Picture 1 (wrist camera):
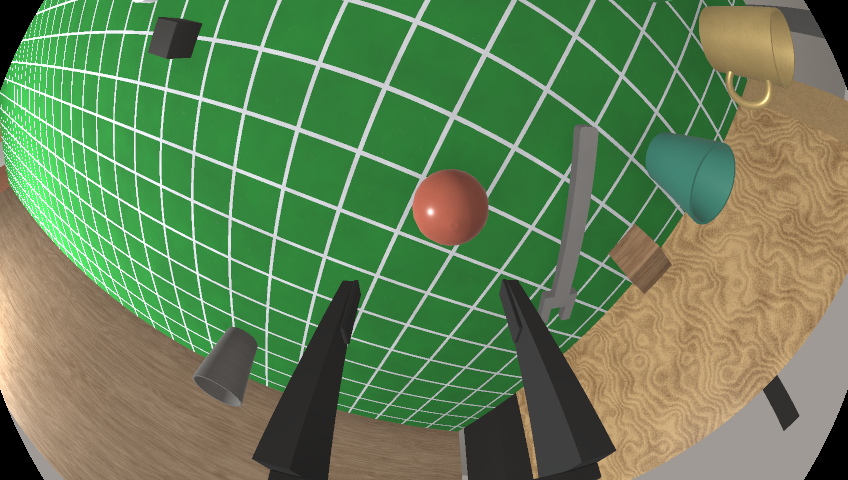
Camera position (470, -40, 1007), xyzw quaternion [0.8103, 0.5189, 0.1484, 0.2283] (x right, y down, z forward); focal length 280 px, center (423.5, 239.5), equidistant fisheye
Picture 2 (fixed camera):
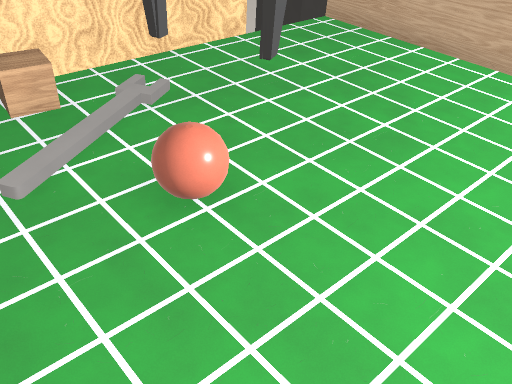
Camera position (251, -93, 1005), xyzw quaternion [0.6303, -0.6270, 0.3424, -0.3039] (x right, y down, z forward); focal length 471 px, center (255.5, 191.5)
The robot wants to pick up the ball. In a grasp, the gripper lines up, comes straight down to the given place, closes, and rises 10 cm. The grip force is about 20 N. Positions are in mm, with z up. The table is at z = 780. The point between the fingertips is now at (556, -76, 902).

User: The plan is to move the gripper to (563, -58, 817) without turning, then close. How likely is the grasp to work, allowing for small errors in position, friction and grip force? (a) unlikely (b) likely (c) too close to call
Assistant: b
